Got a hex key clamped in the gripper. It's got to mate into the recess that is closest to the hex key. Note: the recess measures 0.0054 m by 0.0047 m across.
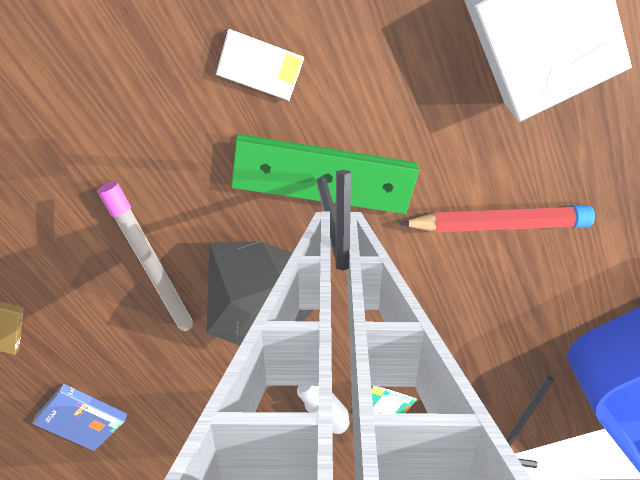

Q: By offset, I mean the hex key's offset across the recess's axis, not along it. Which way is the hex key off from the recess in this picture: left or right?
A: left

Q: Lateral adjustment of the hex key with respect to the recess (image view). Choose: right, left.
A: Right

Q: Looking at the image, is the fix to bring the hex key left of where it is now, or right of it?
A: The fix is to bring it right.

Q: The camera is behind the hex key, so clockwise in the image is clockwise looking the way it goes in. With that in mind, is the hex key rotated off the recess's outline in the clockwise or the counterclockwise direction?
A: It's rotated off in the counterclockwise direction.

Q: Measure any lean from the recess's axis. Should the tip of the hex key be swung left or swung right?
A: It should be swung right.

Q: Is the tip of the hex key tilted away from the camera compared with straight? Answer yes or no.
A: yes

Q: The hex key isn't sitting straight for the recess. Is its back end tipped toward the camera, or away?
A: Toward
